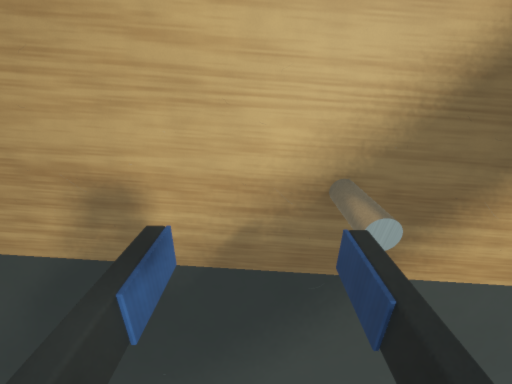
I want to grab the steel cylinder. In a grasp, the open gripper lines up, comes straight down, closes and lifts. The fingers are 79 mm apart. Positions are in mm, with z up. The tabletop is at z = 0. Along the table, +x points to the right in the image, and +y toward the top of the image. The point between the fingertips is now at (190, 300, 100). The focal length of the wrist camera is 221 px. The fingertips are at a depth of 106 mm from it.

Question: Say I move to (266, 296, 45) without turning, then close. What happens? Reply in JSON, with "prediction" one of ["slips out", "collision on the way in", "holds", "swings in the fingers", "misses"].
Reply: {"prediction": "holds"}

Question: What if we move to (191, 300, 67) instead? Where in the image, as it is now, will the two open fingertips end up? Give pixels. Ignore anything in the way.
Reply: (194, 212) and (322, 215)

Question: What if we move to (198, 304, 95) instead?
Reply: (194, 232) and (353, 236)
